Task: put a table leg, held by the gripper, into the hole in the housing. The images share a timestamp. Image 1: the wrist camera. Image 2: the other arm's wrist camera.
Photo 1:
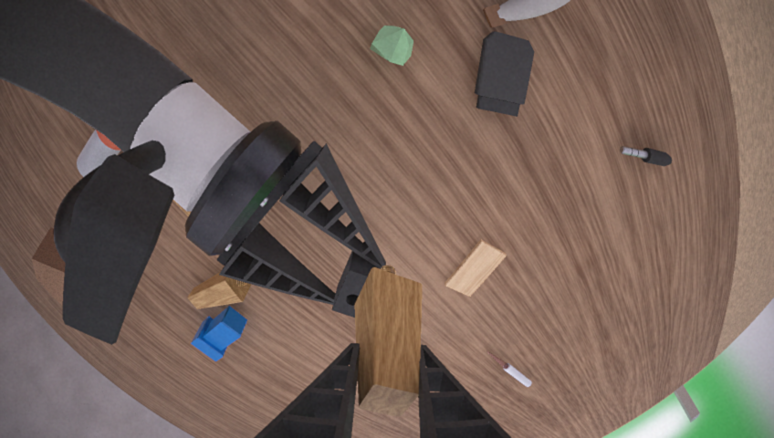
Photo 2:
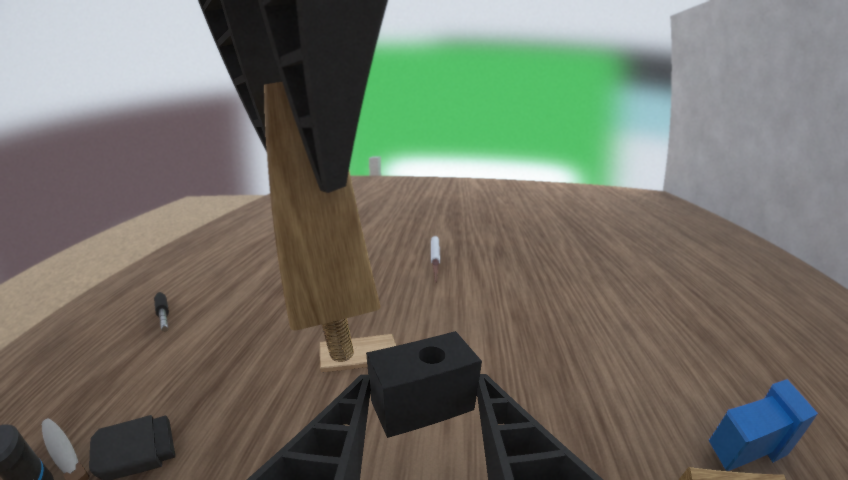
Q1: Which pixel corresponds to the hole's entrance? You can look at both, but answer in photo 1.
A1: (353, 300)
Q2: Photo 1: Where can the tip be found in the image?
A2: (387, 271)
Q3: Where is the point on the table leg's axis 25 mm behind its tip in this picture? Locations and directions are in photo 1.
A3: (387, 300)
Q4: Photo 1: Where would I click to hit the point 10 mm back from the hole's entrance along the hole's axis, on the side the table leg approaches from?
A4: (351, 312)
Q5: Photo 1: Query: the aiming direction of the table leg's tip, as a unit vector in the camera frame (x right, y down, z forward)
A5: [0.00, -0.39, 0.92]
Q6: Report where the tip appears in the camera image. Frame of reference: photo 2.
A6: (342, 354)
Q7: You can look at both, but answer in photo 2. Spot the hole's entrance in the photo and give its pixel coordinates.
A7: (431, 354)
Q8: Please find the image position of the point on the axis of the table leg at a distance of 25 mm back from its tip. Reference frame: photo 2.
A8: (326, 286)
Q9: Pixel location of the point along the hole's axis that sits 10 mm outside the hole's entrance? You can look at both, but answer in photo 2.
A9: (432, 329)
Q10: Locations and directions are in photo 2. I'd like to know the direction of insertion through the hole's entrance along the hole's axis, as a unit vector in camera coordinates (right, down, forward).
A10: [-0.02, 0.93, 0.37]
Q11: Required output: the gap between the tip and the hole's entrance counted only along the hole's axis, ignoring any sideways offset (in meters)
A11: 0.0004
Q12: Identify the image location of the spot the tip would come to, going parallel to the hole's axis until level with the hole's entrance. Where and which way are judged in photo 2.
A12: (342, 355)
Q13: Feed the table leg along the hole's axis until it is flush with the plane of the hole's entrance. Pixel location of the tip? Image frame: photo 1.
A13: (387, 270)
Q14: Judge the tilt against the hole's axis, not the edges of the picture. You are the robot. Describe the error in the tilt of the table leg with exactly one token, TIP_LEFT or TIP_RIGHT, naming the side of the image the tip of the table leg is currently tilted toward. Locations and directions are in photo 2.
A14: TIP_RIGHT
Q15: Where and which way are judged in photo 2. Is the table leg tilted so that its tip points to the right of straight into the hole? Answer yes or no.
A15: yes
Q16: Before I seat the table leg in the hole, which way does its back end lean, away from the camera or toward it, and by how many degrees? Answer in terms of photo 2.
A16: Toward the camera, by 1.8 degrees.
